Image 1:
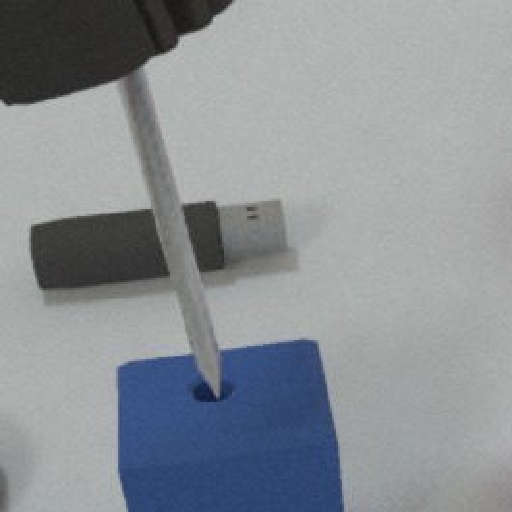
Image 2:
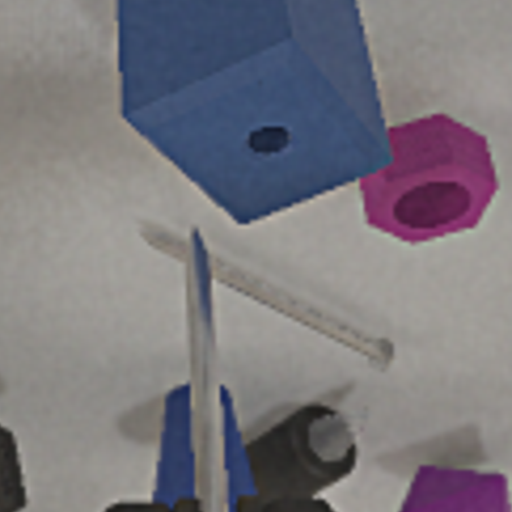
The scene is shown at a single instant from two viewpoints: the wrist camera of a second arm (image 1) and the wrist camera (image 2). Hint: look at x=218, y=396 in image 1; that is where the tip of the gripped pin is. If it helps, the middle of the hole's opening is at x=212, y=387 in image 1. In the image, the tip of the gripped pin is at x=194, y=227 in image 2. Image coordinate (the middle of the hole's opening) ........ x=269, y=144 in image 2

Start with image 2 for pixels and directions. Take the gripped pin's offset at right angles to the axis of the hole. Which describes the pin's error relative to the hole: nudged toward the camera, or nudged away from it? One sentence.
It's nudged away from the camera.
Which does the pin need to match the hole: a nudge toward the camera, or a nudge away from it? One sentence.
It needs a nudge toward the camera.
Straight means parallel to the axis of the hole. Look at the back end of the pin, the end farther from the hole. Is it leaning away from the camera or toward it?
Toward it
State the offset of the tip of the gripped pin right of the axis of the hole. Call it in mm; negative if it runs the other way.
-10
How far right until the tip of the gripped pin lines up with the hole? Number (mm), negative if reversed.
10
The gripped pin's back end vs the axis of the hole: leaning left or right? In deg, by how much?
0°
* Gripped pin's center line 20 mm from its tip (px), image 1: x=176, y=243
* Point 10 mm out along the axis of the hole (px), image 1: x=201, y=319
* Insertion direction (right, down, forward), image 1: [0.08, 0.73, 0.68]
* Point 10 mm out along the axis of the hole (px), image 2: x=279, y=215
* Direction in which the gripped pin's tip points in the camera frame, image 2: [0.02, -0.73, 0.69]
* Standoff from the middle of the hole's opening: 7 mm
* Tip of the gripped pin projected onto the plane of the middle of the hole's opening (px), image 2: x=191, y=183
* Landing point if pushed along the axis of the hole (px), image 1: x=225, y=440
